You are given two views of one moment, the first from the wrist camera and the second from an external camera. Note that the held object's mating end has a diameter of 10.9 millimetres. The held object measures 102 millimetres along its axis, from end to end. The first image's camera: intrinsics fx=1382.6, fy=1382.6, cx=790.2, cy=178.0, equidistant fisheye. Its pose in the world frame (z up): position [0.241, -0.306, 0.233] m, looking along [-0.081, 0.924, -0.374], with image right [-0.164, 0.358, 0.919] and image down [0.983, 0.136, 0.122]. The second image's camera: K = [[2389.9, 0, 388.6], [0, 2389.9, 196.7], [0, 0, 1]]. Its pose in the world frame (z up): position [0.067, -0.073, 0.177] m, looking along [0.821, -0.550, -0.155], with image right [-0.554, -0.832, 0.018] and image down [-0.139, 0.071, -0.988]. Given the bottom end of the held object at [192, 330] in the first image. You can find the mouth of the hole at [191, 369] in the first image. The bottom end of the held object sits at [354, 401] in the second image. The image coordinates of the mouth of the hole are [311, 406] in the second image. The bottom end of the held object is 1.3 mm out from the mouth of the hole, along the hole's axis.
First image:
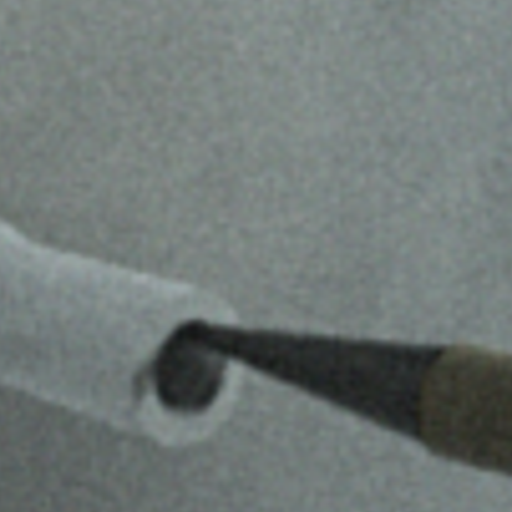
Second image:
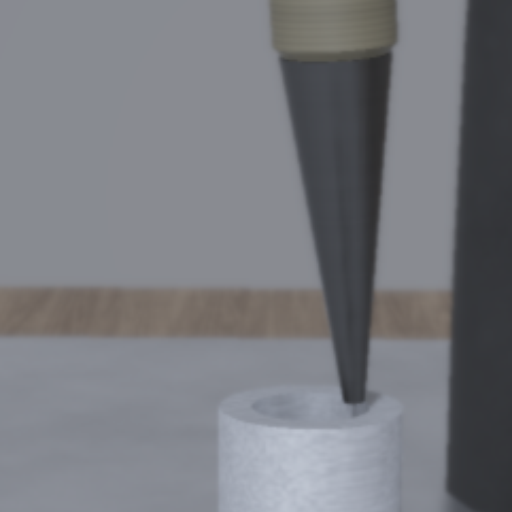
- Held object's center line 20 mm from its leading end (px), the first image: [332, 368]
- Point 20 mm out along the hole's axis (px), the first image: [321, 407]
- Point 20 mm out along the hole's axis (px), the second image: [314, 205]
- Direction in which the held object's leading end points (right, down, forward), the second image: [0.05, 0.98, 0.19]
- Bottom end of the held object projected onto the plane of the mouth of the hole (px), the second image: [353, 414]
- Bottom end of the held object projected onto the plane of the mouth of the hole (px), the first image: [184, 328]

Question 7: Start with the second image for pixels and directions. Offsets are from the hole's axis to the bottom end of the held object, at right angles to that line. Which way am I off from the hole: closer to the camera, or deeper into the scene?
Closer to the camera.

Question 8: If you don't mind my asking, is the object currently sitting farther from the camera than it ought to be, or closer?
closer

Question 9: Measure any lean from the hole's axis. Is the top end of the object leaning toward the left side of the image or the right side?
Left side

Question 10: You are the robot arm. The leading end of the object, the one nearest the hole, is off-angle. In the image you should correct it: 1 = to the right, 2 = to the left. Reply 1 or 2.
2

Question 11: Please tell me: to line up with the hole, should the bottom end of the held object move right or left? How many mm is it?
Left, 4.2 mm

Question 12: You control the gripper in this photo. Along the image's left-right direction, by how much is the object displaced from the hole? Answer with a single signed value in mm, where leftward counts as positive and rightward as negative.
-4.2 mm

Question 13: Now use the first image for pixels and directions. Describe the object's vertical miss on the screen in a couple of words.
Too far up

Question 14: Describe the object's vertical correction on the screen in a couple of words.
Move it down
